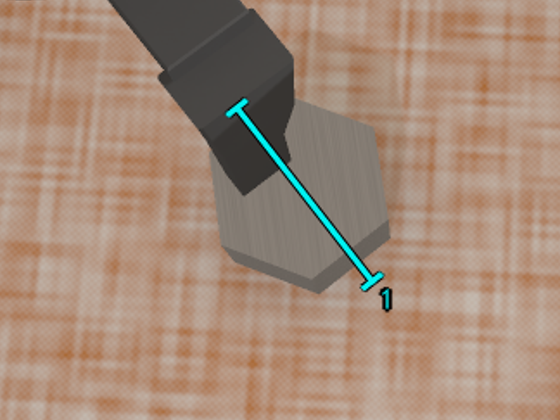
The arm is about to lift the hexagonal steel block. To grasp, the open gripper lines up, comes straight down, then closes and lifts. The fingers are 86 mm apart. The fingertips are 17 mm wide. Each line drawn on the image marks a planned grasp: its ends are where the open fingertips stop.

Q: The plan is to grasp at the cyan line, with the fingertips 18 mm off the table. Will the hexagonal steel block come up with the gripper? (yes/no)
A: yes
